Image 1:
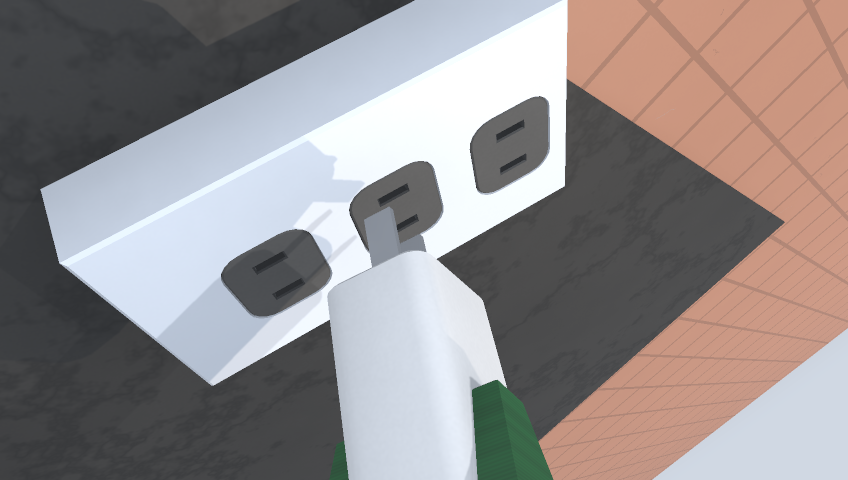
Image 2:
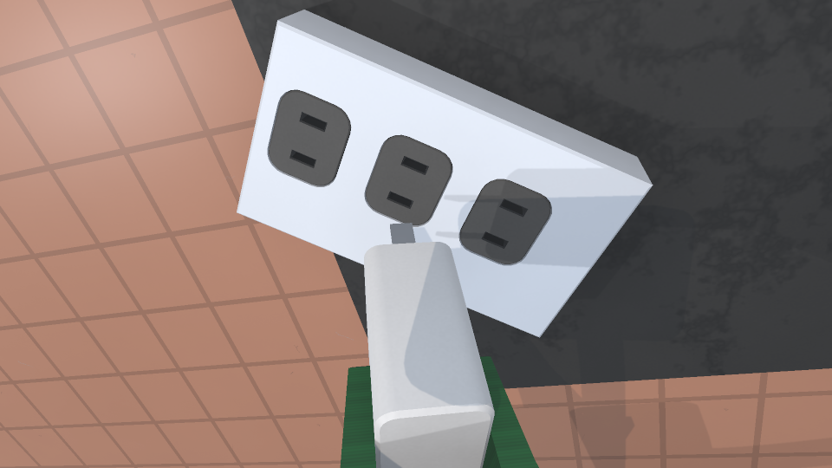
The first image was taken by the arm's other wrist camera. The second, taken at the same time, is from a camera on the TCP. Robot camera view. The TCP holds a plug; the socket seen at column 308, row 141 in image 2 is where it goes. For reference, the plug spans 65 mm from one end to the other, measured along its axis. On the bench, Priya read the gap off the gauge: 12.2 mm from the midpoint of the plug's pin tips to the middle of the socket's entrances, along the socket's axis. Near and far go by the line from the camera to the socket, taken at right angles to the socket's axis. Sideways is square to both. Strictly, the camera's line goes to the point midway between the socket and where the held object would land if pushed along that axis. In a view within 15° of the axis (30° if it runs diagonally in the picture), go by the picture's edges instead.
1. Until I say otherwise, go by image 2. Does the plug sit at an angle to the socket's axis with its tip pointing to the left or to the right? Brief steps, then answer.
Tip at [400, 241]
50 mm back along its center line: [422, 387]
If it were straight, that would be at [357, 365]
The difference has a component of 69.2 px to the right
At about 4.52 px/mm, that's 69.2 / 4.52 = 15.3 mm
Its tail end leans asin(15.3 / 50) = 18° that way, so its tip points to the left
Answer: Left

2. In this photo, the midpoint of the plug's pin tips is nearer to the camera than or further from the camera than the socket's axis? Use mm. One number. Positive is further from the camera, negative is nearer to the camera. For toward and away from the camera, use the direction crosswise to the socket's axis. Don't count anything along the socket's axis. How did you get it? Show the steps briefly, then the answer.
Image 2: tip at [400, 241], socket at [308, 141]
Image 1: tip at [394, 227], socket at [511, 148]
Let g be the gap along the axis, d the offset away from image 2's camera, and s the offset to the right in image 2
s ≈ 38.4 mm
In image 2 it looks 2.9 mm out along the axis: 0.49 g + 0.84 d - 0.22 s = 2.9
In image 1 it looks -4.0 mm out along the axis: 0.83 g - 0.48 d - 0.29 s = -4.0
Solving: g = 12.3 mm, d = 6.4 mm
Answer: 6.4

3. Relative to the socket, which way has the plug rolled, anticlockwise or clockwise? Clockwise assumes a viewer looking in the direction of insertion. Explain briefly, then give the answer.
Across its tip, its midline runs from [390, 242] to [411, 241]
Matched to the socket, that would run from [390, 239] to [410, 243]
So it's rolled about 19° anticlockwise
Answer: Anticlockwise
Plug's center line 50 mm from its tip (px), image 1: [440, 455]
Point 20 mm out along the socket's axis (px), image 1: [559, 202]
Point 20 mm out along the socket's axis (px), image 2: [282, 168]
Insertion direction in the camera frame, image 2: [0.16, -0.51, 0.84]
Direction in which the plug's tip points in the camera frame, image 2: [-0.12, -0.63, 0.77]
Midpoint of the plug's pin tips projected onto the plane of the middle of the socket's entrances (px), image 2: [407, 221]
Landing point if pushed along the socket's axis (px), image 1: [369, 189]

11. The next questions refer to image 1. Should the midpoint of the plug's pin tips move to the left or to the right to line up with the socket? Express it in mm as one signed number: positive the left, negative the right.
-32.4

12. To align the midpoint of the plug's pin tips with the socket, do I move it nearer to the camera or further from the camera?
Further

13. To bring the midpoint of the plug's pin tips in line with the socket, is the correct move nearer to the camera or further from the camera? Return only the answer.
Further
